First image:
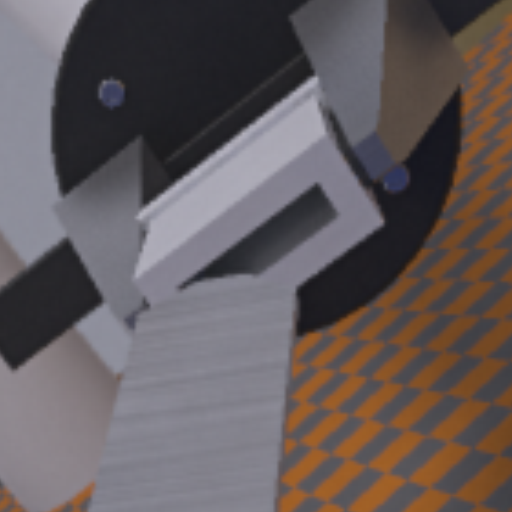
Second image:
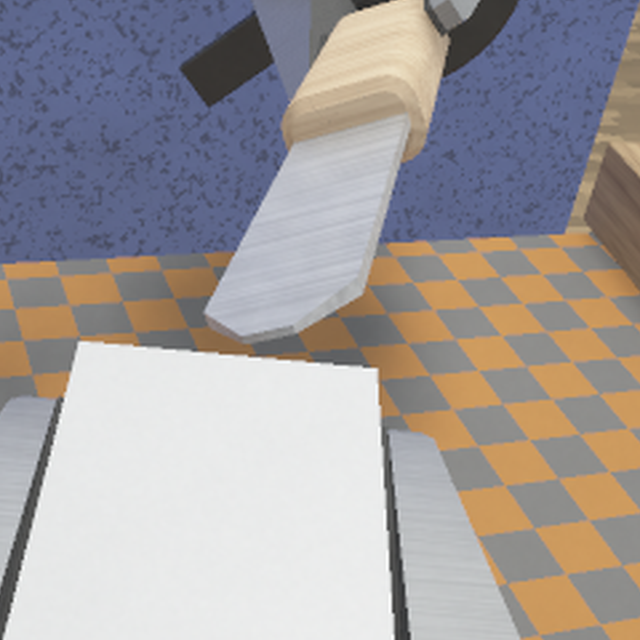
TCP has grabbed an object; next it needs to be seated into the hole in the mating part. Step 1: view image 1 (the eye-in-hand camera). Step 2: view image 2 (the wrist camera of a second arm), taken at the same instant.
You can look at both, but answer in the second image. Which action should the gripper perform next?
Swing the object's tail end 9.8° left and 8.6° to the near side, pivoting on its tip. Turn it 25.2° counterclockwise, as seen from its tail end. Move the object 4.2 mm left and 1.2 mm to the far side. Then guide it straight in.

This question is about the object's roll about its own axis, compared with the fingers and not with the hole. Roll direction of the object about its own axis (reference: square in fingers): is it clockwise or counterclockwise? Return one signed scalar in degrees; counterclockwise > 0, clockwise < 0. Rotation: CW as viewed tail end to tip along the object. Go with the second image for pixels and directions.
17.0
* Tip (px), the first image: (222, 281)
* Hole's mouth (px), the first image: (256, 252)
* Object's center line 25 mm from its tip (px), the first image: (205, 377)
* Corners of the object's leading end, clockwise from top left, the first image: (197, 281), (246, 273), (247, 281), (199, 289)
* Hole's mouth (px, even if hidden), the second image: (223, 404)
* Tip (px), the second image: (268, 335)
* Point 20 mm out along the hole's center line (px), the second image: (234, 293)
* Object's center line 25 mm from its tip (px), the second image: (305, 245)
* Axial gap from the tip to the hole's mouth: 10.8 mm
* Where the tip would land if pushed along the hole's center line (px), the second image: (265, 398)
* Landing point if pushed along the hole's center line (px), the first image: (223, 263)
